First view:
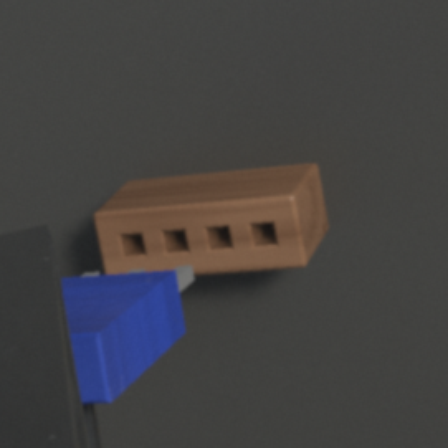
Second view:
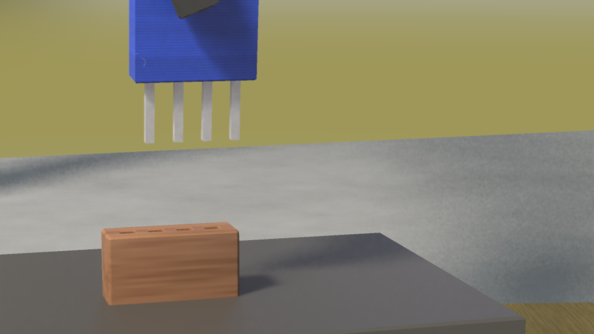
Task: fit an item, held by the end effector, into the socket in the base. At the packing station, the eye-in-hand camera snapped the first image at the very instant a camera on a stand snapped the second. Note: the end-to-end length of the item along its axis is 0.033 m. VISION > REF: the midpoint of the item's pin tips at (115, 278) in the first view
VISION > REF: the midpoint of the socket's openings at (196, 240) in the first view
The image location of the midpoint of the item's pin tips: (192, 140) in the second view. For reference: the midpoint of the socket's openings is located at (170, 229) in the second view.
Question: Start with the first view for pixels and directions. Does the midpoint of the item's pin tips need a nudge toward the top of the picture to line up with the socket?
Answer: No

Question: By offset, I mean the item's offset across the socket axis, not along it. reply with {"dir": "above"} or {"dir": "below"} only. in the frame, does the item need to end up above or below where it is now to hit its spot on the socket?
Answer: {"dir": "below"}

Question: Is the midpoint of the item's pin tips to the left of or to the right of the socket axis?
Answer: Left

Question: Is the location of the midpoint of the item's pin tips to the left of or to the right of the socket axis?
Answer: Left

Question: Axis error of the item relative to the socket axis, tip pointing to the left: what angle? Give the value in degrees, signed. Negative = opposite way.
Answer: -1

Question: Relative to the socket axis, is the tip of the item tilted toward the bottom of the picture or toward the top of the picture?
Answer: Down

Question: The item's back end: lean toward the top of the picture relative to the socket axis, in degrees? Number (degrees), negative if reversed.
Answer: +6
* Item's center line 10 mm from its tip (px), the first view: (81, 303)
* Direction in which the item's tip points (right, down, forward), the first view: [0.39, -0.17, 0.91]
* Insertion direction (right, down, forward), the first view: [0.37, -0.27, 0.89]
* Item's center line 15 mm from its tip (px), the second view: (193, 56)
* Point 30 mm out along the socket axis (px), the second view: (168, 61)
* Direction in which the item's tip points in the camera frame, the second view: [-0.03, 0.97, 0.26]
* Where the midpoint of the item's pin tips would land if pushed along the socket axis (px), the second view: (192, 230)
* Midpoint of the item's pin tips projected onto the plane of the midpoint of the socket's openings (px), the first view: (161, 226)
